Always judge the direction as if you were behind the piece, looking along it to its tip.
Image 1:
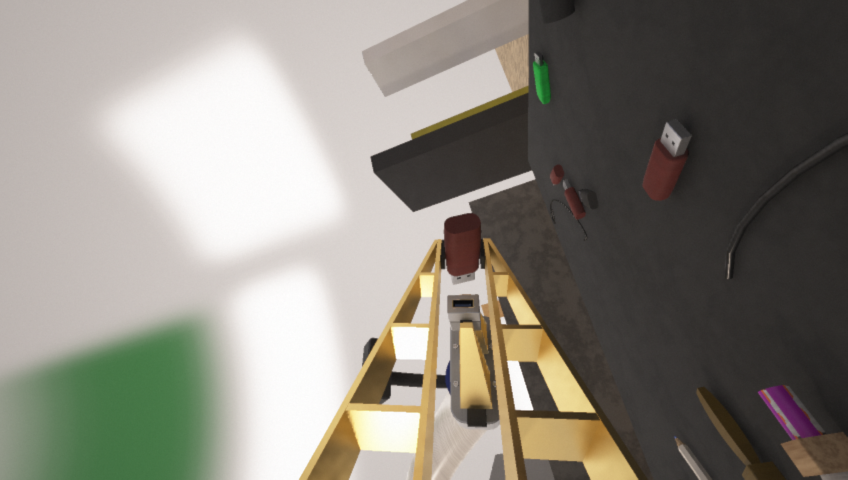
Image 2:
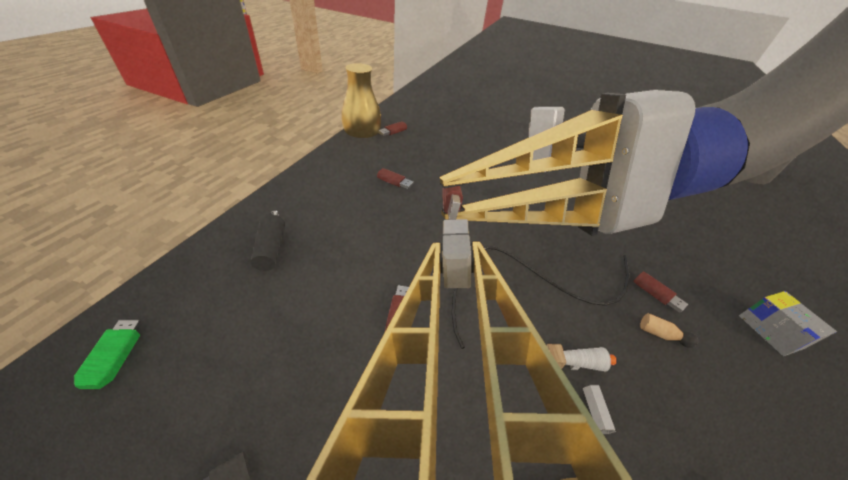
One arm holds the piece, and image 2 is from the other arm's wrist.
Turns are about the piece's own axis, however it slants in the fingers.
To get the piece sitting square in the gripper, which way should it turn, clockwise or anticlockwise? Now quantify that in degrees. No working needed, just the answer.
clockwise, 15 degrees
